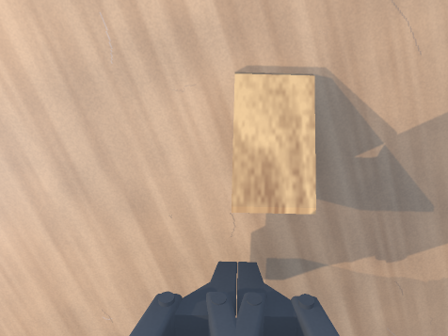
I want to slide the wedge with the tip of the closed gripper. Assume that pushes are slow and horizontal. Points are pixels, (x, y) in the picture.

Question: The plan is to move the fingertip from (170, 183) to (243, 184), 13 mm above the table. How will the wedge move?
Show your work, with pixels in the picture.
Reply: In the picture, it goes mostly right.
The center of mass is at (272, 150). Projected to the push's height, it's at (273, 156).
The push's line passes below the center of mass.
Pushing right, below the center of mass, turns it counterclockwise.
Answer: It slides, and turns counterclockwise by about 25° (seen from above).
